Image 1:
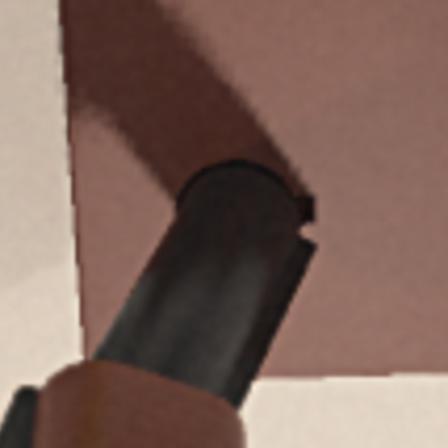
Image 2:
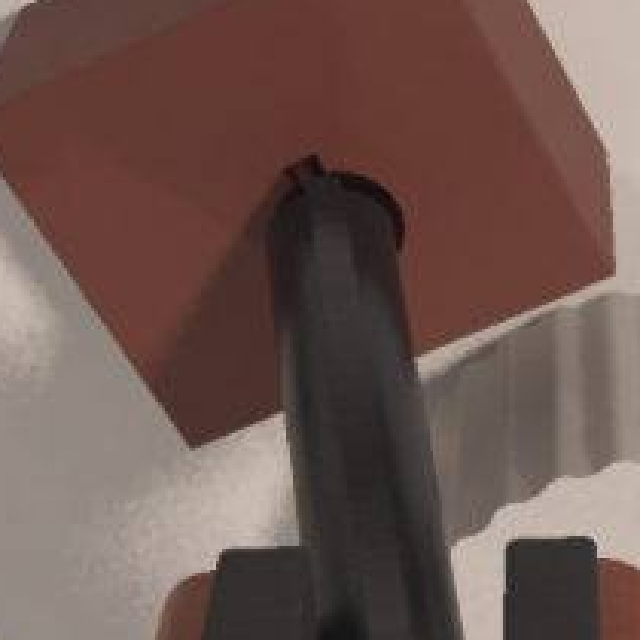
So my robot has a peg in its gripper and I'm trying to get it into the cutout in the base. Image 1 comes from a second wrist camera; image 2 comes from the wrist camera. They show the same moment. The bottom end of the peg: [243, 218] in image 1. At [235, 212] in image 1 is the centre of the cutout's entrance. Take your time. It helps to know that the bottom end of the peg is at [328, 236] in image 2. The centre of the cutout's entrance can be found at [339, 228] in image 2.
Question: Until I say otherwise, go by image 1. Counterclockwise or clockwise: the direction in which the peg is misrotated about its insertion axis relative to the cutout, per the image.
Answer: clockwise
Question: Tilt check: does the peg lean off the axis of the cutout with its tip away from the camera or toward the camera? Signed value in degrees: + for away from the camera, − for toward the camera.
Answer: -2
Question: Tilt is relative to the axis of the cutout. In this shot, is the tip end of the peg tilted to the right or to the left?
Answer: It's tilted to the right.
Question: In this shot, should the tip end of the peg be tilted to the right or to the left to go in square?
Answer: It should be tilted to the left.
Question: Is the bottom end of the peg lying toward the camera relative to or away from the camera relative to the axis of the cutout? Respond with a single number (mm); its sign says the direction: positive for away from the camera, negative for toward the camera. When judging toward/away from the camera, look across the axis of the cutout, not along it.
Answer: -1
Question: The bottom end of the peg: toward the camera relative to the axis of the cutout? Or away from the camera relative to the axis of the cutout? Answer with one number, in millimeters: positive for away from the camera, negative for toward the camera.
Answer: -1
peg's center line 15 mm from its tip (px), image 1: [191, 314]
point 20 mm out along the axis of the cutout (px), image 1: [240, 338]
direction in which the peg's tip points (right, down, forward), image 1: [0.29, -0.48, 0.83]
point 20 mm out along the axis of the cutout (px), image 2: [318, 356]
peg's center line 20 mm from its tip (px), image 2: [355, 415]
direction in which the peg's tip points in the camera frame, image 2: [-0.20, -0.68, 0.71]
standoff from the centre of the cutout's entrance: 2 mm
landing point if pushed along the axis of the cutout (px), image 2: [330, 224]
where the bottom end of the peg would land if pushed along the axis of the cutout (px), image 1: [242, 207]
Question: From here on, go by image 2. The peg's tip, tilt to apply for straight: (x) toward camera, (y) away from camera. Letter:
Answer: y
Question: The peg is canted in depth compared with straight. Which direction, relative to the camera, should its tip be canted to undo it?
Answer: Away from the camera
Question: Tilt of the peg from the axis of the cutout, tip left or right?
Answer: left
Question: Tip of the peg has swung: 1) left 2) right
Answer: 1
